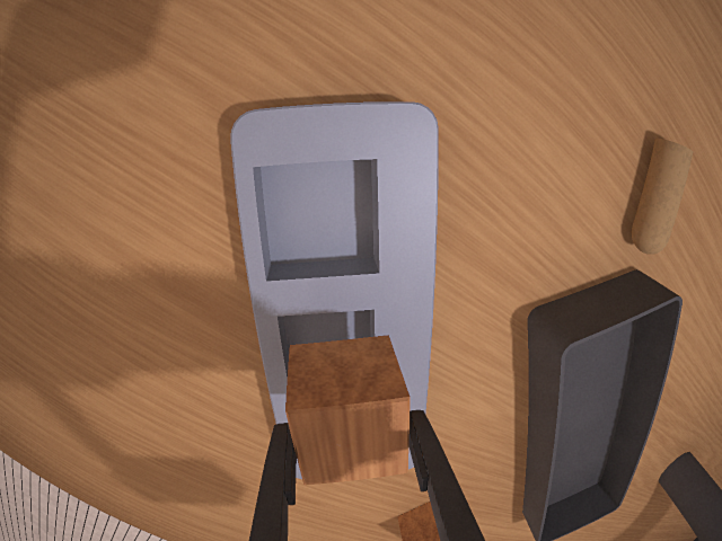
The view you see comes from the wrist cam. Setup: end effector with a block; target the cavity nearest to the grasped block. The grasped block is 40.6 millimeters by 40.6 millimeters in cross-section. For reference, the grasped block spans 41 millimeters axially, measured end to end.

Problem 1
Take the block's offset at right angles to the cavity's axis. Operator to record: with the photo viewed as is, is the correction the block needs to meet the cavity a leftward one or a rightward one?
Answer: Leftward
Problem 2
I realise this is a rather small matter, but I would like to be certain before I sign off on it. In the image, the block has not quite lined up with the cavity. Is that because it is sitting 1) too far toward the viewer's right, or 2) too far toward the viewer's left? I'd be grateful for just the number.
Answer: 1
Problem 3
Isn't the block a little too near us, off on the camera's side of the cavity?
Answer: No
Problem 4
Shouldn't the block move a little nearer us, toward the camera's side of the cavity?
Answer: Yes
